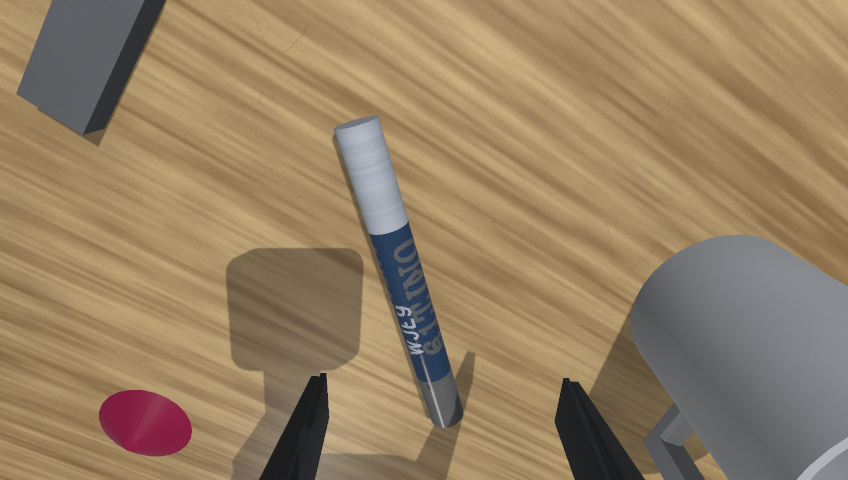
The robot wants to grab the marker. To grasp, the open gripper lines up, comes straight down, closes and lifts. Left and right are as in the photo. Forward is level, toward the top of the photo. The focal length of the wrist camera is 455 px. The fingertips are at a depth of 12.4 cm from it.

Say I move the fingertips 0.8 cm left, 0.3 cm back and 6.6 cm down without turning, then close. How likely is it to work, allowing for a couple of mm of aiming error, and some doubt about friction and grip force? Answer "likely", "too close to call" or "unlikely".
too close to call

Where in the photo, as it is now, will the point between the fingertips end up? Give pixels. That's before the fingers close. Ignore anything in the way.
(414, 286)

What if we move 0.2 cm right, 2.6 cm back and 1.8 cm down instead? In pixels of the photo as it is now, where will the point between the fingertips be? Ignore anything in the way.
(446, 418)
